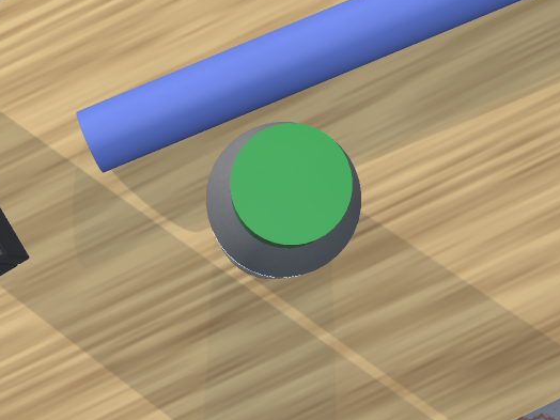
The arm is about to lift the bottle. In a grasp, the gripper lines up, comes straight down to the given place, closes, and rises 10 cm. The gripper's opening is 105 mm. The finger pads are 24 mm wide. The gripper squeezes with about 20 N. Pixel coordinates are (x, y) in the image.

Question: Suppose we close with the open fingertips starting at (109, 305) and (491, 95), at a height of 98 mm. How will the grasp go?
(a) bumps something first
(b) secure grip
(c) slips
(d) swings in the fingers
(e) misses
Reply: b
